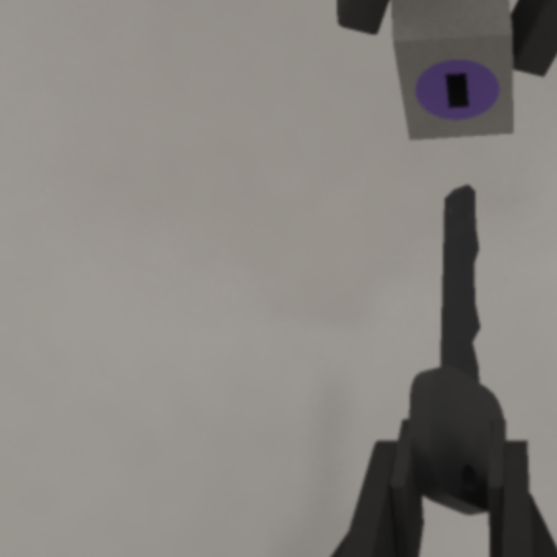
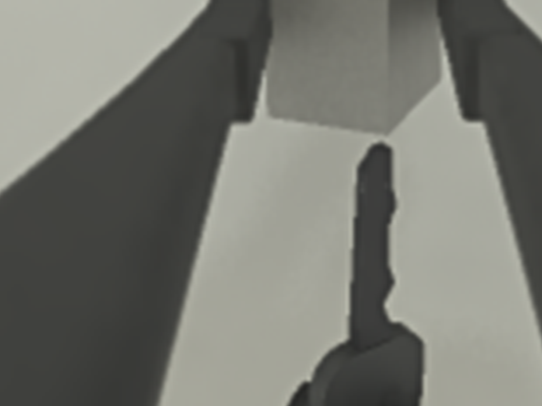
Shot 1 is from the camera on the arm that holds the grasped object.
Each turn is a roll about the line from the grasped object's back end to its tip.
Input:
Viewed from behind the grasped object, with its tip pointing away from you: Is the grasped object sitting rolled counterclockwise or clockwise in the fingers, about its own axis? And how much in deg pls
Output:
Counterclockwise, 31°

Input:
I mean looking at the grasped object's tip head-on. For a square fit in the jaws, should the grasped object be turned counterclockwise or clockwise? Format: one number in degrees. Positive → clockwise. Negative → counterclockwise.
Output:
-31

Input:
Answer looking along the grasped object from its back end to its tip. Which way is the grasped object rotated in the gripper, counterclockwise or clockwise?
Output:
Counterclockwise

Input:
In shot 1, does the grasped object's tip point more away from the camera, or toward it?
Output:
Away
